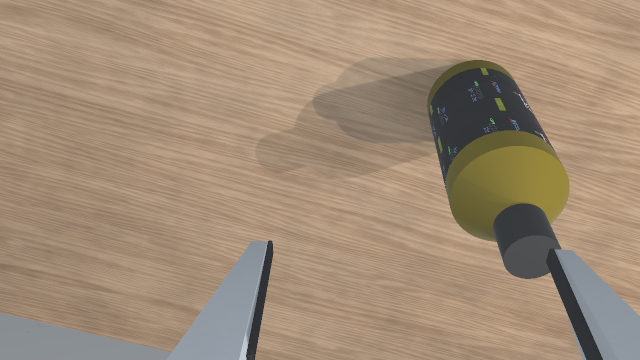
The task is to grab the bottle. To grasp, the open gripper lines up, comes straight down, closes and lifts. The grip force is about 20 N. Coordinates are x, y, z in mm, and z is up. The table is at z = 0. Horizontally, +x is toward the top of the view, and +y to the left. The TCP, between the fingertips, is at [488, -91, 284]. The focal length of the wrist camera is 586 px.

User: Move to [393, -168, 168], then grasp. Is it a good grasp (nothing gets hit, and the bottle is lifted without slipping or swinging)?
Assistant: Yes.
